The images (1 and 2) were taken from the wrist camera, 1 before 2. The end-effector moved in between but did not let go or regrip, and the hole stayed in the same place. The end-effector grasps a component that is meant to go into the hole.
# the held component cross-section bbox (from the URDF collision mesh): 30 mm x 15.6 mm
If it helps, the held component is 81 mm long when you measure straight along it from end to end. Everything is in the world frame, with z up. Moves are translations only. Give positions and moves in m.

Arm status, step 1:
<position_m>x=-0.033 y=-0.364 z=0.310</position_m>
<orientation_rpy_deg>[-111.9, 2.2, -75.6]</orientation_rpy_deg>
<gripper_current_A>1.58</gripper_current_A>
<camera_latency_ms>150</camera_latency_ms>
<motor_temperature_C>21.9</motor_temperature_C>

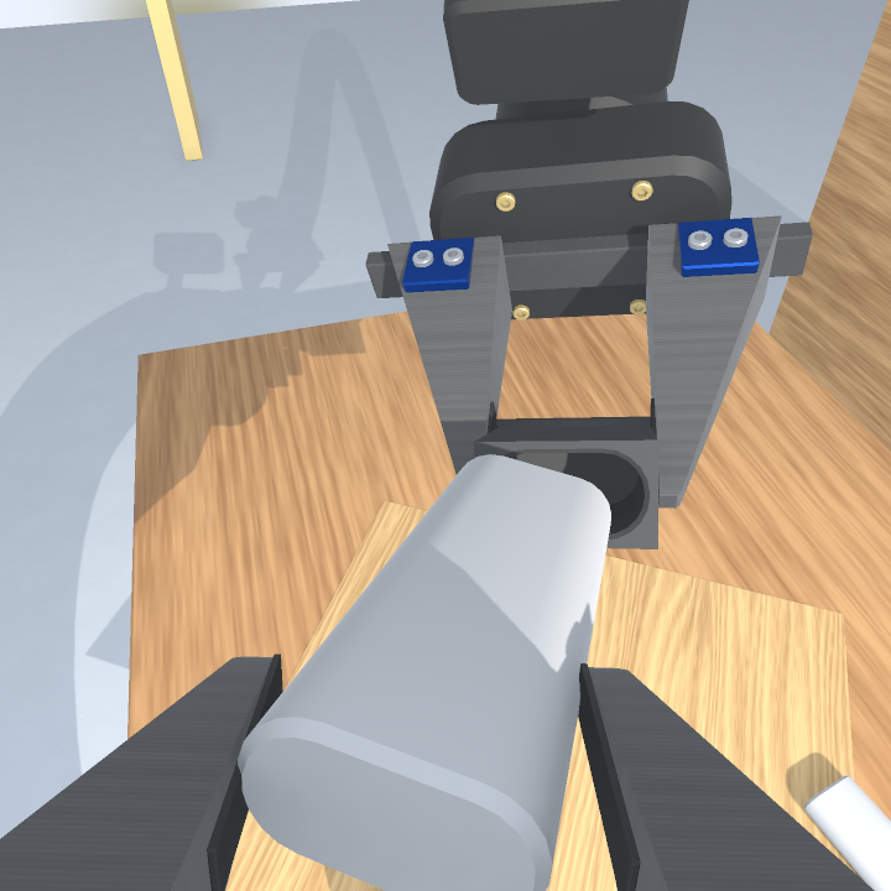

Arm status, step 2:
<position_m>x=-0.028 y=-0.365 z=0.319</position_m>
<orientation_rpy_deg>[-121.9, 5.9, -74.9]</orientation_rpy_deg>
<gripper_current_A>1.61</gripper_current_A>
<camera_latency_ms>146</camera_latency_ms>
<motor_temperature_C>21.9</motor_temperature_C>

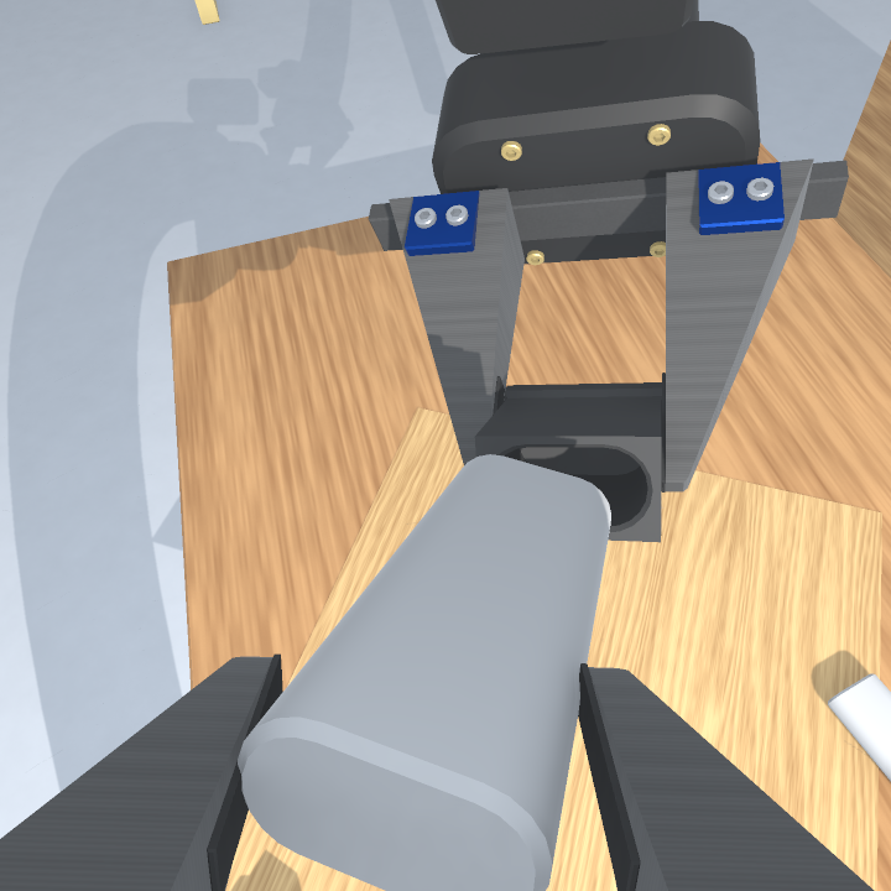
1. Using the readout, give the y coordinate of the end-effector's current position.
-0.365
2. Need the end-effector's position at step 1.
x=-0.033 y=-0.364 z=0.310
